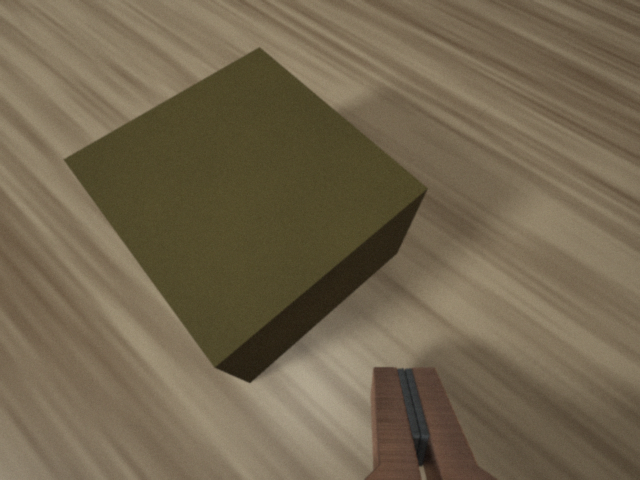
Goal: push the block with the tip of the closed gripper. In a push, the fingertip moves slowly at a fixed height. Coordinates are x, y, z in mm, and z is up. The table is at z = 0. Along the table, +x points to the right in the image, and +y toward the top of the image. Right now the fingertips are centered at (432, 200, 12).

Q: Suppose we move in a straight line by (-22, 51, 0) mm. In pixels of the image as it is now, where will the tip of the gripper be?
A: (317, 210)

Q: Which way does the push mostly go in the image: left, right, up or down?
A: up

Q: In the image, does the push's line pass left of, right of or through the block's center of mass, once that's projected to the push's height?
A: Right of it

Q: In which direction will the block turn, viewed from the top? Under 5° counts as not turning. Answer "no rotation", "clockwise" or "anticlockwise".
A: anticlockwise

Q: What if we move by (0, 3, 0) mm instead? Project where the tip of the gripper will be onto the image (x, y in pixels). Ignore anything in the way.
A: (401, 372)
